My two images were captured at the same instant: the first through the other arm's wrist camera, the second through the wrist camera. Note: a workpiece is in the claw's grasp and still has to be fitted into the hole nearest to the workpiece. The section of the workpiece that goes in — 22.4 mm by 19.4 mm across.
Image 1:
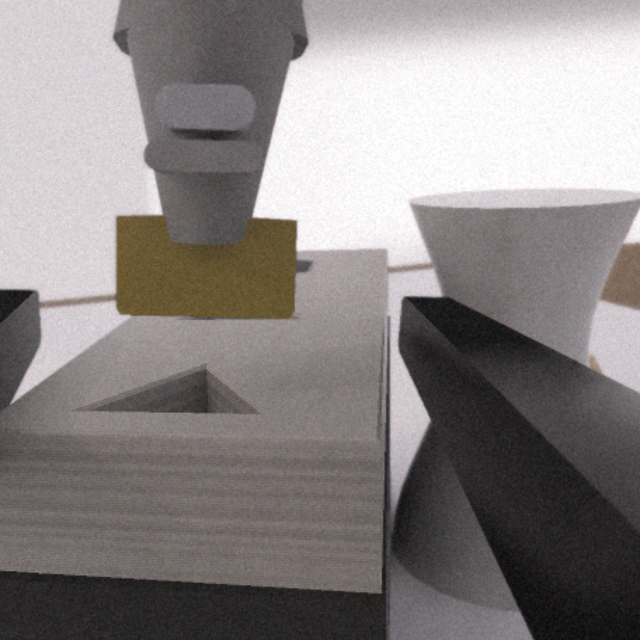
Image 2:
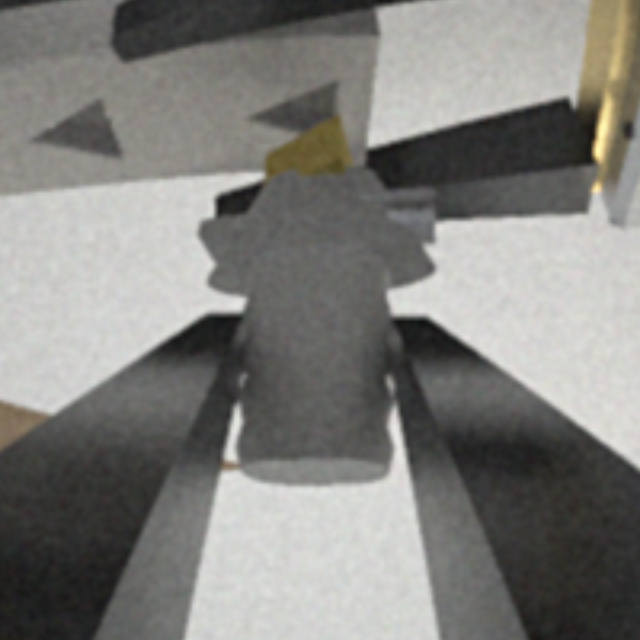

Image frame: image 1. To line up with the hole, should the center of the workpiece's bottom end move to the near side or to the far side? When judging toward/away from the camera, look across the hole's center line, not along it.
Far side
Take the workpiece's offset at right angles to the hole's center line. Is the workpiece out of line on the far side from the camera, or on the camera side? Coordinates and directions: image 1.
On the camera side, 3.5 mm.
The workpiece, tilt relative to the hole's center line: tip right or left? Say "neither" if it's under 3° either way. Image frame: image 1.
Left
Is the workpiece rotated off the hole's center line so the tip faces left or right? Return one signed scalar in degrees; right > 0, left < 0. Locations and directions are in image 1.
-5
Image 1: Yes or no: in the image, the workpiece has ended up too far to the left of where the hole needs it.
No
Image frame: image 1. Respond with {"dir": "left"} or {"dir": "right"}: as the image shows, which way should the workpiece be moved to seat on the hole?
{"dir": "left"}
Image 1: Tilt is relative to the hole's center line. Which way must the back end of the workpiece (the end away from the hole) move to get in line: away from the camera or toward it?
Toward it
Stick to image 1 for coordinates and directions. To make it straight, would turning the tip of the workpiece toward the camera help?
No
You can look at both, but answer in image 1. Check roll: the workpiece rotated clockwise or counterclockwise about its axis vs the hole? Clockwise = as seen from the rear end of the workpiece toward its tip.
Counterclockwise
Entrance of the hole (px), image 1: (183, 393)
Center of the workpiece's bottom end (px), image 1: (205, 310)
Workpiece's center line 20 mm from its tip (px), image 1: (209, 157)
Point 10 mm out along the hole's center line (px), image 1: (178, 324)
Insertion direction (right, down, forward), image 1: [0.05, 0.97, 0.24]
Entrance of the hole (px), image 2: (306, 116)
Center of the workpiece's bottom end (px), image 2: (320, 146)
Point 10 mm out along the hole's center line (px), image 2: (309, 149)
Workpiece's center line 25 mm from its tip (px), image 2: (319, 240)
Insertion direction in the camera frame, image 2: [-0.07, -0.94, 0.32]
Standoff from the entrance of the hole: 12.5 mm
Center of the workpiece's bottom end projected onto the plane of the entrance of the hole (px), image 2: (317, 104)
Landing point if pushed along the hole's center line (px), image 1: (211, 399)
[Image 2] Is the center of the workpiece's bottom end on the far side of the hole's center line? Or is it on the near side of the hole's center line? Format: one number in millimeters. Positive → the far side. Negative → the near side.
-4.4
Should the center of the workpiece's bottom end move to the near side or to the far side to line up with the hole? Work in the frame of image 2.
Far side
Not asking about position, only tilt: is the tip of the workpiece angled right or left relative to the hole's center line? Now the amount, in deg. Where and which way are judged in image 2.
5° right
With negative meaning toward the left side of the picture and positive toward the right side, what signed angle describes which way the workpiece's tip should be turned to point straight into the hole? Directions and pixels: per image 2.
-5°
